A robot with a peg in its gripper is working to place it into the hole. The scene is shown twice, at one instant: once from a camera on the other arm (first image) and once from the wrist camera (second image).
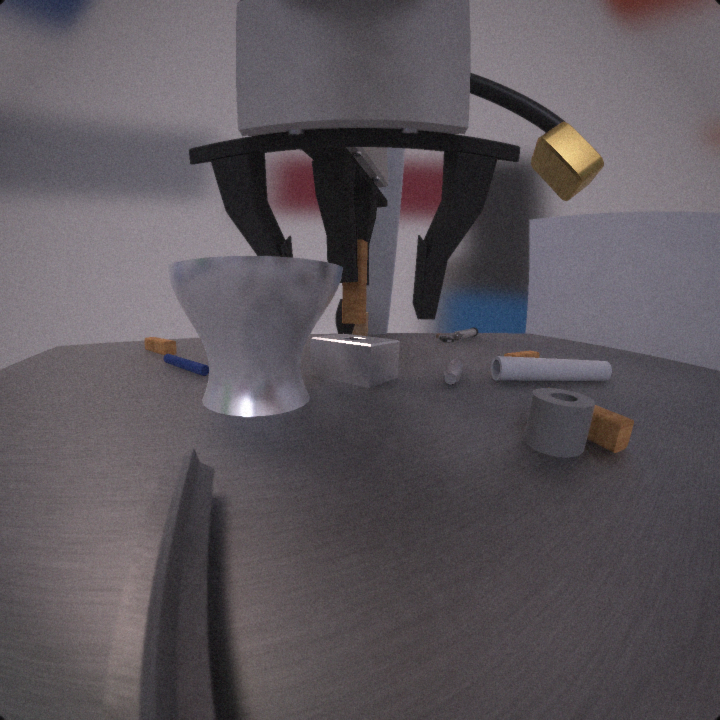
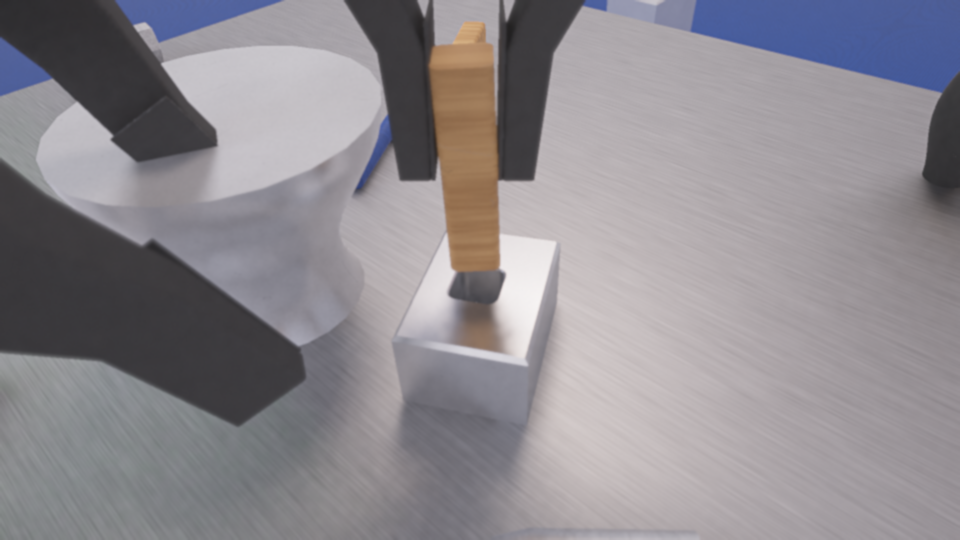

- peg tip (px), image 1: (354, 322)
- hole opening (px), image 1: (353, 338)
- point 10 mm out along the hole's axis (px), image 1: (354, 320)
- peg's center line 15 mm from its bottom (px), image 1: (354, 295)
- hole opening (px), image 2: (477, 283)
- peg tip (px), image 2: (475, 254)
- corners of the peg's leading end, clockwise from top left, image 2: (451, 240), (500, 238), (501, 270), (449, 272)
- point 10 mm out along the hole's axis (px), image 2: (475, 250)
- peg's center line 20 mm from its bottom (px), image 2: (470, 178)
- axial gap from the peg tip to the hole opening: 8.6 mm
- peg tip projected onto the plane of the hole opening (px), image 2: (477, 282)
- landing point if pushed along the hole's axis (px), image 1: (353, 338)
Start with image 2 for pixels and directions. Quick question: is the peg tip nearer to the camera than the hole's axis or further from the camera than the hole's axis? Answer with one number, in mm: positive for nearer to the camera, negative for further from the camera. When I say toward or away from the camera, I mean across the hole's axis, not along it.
-0.1
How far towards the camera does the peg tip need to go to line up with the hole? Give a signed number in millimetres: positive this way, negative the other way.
0.1
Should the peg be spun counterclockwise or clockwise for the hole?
Clockwise
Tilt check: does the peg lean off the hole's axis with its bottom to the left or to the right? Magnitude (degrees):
1° right
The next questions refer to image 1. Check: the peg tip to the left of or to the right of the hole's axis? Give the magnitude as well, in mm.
0.1 mm left
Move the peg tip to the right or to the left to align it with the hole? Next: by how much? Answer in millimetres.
0.1 mm right
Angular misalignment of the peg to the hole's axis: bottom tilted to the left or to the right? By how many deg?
1° right
